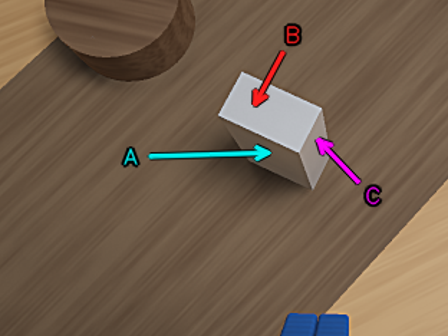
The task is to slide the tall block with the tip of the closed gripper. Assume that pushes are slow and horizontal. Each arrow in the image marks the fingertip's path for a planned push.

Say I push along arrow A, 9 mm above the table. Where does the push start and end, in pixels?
From [150, 156] to [268, 152]

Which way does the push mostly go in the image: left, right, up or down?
right

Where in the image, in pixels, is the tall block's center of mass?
[281, 137]

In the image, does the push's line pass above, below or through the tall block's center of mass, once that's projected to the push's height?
Through it

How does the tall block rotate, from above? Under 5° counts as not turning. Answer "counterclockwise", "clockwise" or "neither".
neither
